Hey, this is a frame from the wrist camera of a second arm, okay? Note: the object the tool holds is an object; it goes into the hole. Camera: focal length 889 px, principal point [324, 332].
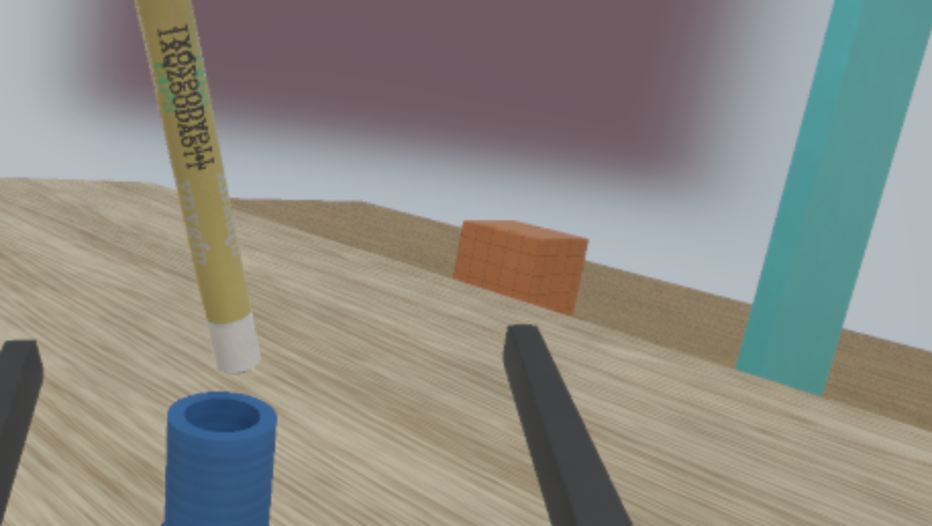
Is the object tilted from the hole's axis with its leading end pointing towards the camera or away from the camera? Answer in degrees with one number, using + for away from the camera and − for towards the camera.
6
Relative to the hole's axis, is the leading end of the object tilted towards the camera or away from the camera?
away
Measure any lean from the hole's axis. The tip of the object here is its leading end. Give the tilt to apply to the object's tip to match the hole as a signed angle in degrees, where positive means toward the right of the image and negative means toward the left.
-13°
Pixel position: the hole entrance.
[222, 414]
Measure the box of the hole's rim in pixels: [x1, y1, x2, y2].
[184, 398, 260, 432]
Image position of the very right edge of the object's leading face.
[257, 362]
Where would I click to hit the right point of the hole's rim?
[260, 416]
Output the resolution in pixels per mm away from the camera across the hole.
1.9
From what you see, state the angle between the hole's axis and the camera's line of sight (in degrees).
64°
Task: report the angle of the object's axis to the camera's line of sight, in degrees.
62°
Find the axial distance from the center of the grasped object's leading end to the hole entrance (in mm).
12.1 mm
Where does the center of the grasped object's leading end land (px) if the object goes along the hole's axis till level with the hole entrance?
[236, 410]
